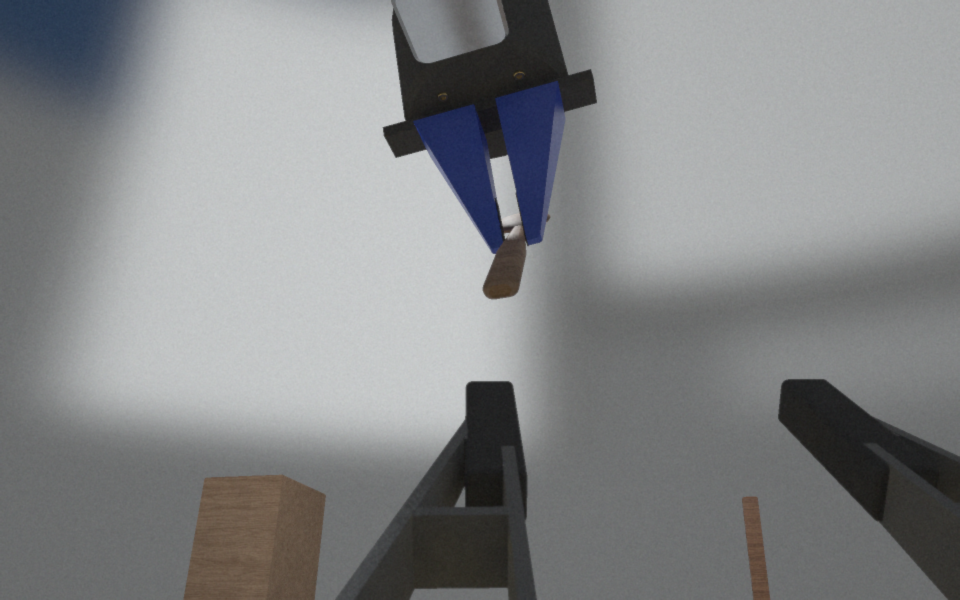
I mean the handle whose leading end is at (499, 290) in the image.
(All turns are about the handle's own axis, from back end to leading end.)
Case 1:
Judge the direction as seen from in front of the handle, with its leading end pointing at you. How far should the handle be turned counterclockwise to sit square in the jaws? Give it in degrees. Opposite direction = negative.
4
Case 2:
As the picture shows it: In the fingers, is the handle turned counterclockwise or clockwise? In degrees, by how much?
4° clockwise
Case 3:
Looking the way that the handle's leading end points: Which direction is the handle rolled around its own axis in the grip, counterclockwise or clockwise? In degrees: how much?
4° counterclockwise
